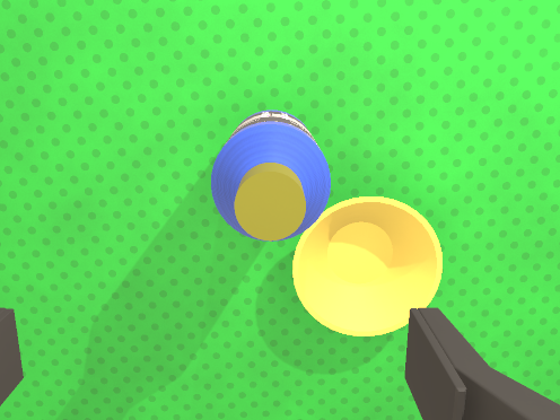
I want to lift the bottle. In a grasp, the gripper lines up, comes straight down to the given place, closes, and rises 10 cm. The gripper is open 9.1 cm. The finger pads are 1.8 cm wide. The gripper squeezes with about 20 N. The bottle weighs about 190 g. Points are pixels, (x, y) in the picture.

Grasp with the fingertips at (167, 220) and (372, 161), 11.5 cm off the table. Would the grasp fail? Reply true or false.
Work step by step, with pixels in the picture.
Way in: clear.
The fingers overlap it by 1.9 cm from their tips.
Width at the pads: 2.7 cm
Once gripped, the pads press on it head-on.
Weight: about 190 g
Center of mass: (271, 169), 0.2 cm horizontally from the middle of where it's gripped
The pads can hold that.
Answer: false
